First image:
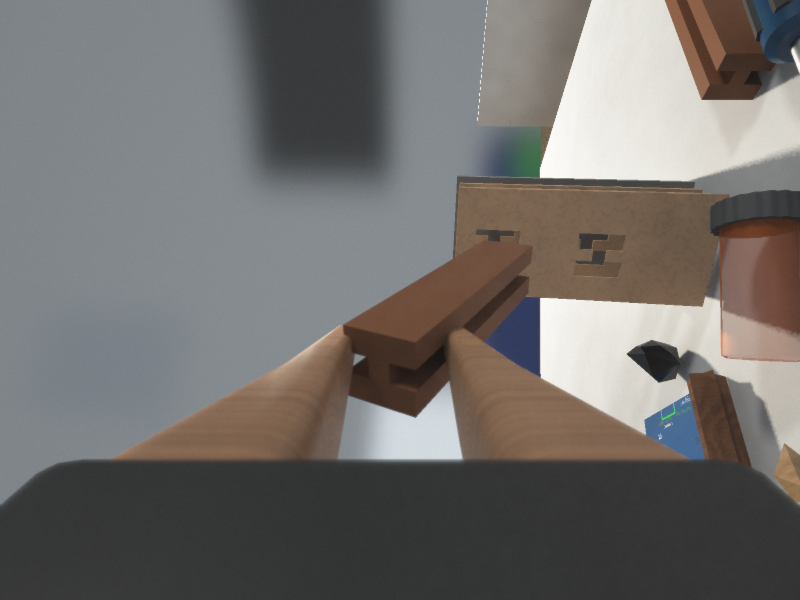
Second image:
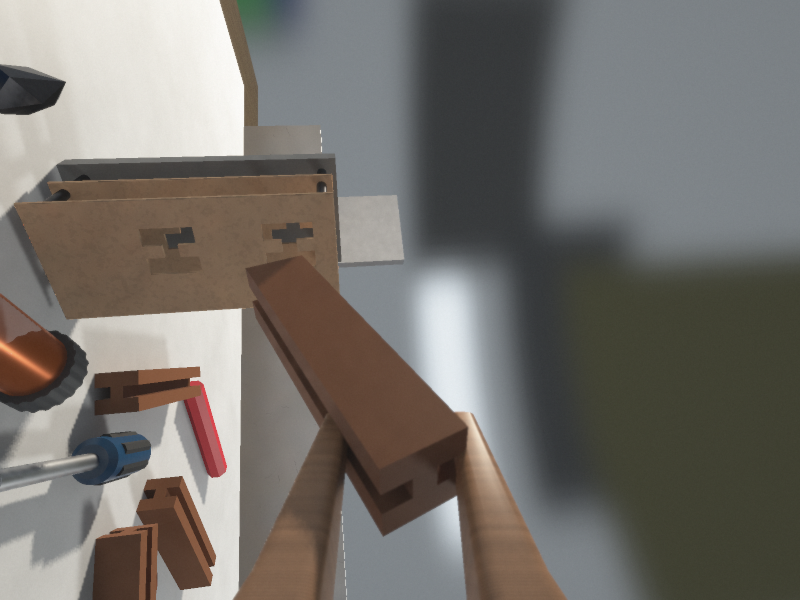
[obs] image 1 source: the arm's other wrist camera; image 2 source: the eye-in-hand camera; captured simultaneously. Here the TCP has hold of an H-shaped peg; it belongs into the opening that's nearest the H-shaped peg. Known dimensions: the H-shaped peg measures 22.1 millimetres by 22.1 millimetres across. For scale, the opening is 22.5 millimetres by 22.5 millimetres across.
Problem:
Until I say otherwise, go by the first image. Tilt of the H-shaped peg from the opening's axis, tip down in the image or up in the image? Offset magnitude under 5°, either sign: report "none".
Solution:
none
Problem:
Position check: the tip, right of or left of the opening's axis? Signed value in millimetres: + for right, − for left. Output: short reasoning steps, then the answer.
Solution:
Tip at [506, 266], opening at [496, 251]
Gap along the axis ≈ 35.2 mm
Pushed straight in, it lands at [500, 250]
Its miss has a component of 4.1 px right
Scale that way ≈ 1.94 px/mm
Offset = 4.1 / 1.94 = 2.1 mm
Answer: +2.1
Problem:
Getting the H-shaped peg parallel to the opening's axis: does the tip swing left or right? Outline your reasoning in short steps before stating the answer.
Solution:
Tip at [506, 266]
50 mm back along its center line: [462, 302]
If it were straight, that would be at [517, 302]
The difference has a component of 53.7 px left
At about 2.85 px/mm, that's 53.7 / 2.85 = 18.8 mm
Its rear end leans asin(18.8 / 50) = 22° that way, so its tip points right
Answer: left
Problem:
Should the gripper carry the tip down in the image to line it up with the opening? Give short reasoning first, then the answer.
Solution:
Tip at [506, 266], opening at [496, 251]
Gap along the axis ≈ 35.2 mm
Pushed straight in, it lands at [500, 250]
Its miss has a component of 1.7 px up in the image
Scale that way ≈ 1.87 px/mm
Offset = 1.7 / 1.87 = 0.9 mm
Answer: yes
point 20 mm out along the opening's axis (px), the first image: [499, 260]
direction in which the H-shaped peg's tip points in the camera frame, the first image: [0.50, -0.32, 0.80]
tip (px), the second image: [278, 286]
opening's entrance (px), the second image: [289, 245]
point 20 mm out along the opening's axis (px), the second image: [286, 266]
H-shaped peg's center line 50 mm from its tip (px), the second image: [327, 351]
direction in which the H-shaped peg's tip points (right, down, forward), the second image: [-0.50, -0.43, 0.75]
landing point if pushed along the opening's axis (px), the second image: [285, 248]
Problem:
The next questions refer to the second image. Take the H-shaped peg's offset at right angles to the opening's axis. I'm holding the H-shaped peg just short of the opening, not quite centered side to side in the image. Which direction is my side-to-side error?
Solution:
Leftward.
